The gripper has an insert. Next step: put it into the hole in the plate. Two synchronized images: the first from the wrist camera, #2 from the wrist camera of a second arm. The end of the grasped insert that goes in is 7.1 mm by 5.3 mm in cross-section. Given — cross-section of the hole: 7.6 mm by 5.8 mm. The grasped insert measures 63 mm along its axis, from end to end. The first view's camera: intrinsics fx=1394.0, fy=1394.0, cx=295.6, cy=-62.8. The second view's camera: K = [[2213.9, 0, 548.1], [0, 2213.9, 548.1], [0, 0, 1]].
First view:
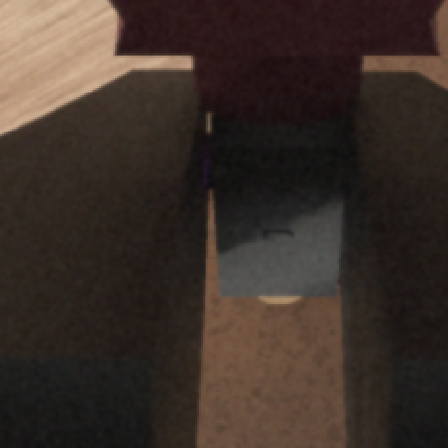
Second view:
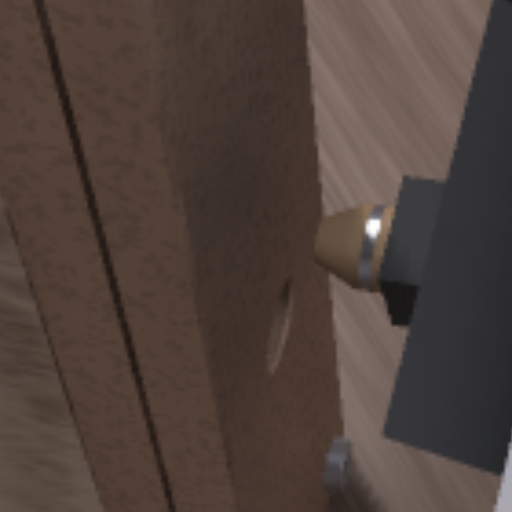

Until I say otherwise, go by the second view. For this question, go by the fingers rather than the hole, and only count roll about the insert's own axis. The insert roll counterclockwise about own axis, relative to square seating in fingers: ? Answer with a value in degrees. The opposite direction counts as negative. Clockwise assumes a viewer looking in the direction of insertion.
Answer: 0
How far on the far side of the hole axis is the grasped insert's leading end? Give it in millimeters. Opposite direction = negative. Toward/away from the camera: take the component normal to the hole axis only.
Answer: -2.1
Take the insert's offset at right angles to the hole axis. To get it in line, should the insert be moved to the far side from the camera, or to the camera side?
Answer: To the far side from the camera, 2.1 mm.
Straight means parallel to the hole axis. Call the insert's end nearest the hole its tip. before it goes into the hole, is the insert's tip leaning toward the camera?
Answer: no
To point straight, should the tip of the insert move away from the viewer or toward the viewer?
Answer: toward
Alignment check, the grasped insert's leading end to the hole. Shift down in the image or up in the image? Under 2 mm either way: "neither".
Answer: Down
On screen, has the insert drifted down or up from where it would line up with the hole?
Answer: Up
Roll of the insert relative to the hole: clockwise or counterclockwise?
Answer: Counterclockwise
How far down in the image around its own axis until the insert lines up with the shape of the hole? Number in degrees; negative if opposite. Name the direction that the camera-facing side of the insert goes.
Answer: -6
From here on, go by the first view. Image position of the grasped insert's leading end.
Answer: (279, 288)
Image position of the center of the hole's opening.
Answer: (345, 254)
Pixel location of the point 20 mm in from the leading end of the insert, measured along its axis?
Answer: (278, 154)
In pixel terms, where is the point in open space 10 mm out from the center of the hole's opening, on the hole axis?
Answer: (350, 183)
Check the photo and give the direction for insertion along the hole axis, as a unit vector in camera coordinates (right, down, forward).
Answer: [-0.02, 0.74, 0.67]
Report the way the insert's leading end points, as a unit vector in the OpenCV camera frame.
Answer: [-0.01, 0.67, 0.74]
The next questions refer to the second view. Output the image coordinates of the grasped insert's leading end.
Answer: (320, 240)
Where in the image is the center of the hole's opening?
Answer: (281, 325)
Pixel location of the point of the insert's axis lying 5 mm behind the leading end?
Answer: (382, 249)
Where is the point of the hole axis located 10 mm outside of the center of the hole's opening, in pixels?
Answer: (402, 349)
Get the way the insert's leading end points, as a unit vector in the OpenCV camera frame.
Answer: [-0.98, -0.16, 0.13]
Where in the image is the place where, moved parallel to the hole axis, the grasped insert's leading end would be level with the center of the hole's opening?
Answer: (292, 234)
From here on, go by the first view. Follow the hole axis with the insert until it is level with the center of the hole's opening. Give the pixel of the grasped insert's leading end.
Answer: (278, 303)
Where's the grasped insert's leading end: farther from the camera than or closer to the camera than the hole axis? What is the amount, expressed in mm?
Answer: 5.2 mm closer
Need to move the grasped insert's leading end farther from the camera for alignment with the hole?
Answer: Yes
